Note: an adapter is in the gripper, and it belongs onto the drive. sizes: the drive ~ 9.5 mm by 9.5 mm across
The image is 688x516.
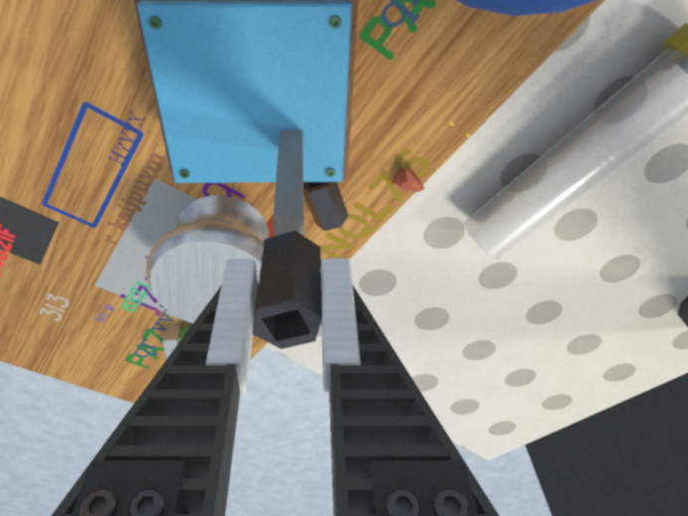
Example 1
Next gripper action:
Twist the adapter 20 degrees clockwise, as seen from its back end. Move the adapter 0.7 mm left and 2.3 mm towards the camera. Then push it straight on.
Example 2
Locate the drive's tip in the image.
(288, 229)
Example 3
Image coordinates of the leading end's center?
(290, 254)
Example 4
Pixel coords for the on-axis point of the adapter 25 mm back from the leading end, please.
(287, 318)
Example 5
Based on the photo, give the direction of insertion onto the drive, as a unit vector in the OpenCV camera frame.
[-0.01, -0.63, 0.78]
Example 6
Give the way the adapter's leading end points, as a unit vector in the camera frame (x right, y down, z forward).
[0.00, -0.63, 0.78]
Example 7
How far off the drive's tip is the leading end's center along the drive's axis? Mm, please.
9.4 mm
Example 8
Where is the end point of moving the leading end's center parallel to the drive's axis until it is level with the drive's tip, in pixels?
(290, 234)
